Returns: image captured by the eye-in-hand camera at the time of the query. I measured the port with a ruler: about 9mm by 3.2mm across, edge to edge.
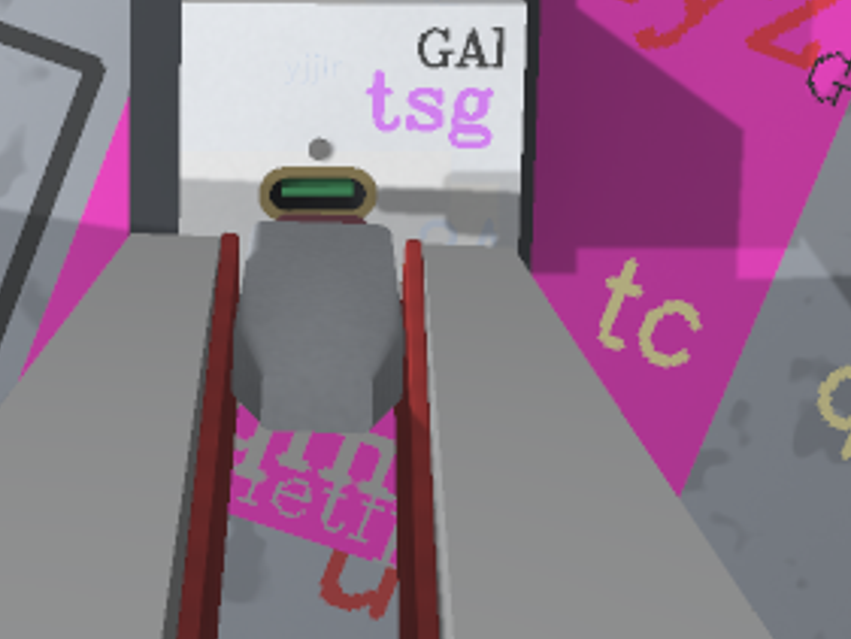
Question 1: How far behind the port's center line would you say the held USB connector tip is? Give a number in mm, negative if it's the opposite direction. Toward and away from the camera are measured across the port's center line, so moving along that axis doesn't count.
0

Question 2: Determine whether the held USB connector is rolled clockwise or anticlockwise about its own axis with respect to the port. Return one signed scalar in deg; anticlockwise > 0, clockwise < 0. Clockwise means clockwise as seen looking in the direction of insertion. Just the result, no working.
-1

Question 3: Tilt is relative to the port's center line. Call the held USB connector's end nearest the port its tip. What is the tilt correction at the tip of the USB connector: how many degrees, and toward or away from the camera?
5° toward the camera
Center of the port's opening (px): (317, 194)
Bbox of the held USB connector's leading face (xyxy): [274, 212, 368, 242]
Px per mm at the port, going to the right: 10.7

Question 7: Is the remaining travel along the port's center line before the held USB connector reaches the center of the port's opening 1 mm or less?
No
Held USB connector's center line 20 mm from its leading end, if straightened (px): (333, 344)
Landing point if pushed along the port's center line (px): (317, 191)
